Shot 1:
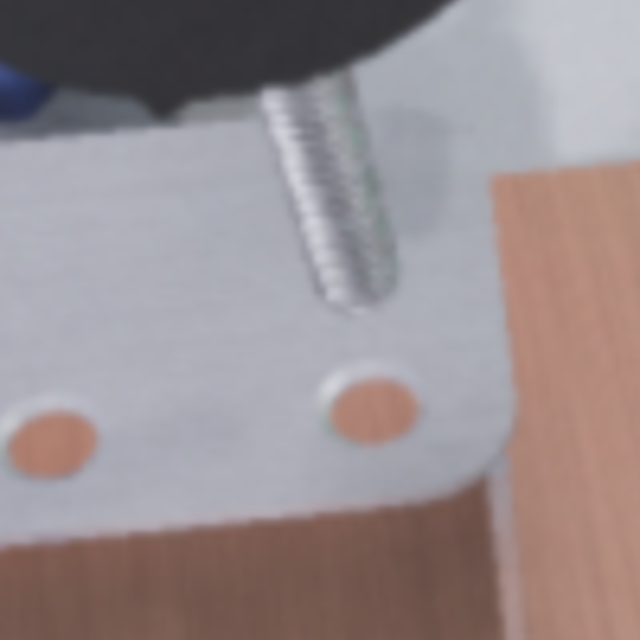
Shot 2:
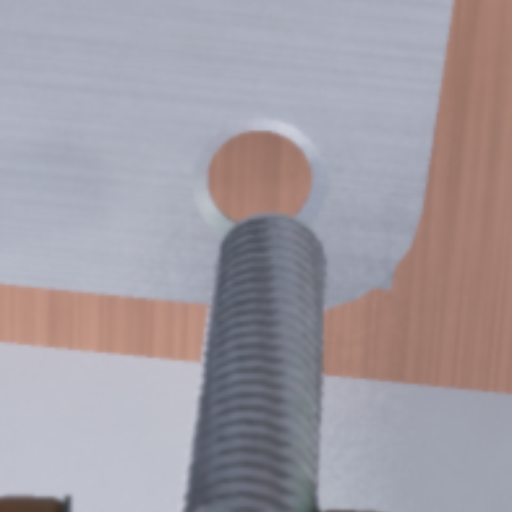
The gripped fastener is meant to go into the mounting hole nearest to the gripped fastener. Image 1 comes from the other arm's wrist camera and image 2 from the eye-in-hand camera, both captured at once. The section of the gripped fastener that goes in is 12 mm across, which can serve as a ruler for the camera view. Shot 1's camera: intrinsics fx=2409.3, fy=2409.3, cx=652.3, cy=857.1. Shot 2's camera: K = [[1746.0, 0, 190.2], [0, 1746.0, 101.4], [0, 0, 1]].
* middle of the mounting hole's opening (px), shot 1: [373, 404]
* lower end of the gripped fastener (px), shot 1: [358, 281]
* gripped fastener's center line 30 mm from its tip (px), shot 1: [317, 131]
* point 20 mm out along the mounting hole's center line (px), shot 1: [355, 304]
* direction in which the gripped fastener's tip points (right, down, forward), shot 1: [0.05, 0.38, 0.92]
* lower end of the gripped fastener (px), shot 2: [271, 258]
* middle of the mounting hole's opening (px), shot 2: [259, 183]
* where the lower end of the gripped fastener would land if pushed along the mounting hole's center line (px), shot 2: [267, 182]
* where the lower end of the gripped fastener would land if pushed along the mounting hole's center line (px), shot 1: [379, 402]
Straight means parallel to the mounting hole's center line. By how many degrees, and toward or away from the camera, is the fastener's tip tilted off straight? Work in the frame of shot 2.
6.9 degrees, toward the camera.
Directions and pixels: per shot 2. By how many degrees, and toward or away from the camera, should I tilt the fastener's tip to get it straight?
6.9 degrees, away from the camera.
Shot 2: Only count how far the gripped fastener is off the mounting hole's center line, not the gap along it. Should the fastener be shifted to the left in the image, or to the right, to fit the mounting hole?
It should be shifted to the left.
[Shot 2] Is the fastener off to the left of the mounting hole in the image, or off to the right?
It's off to the right.
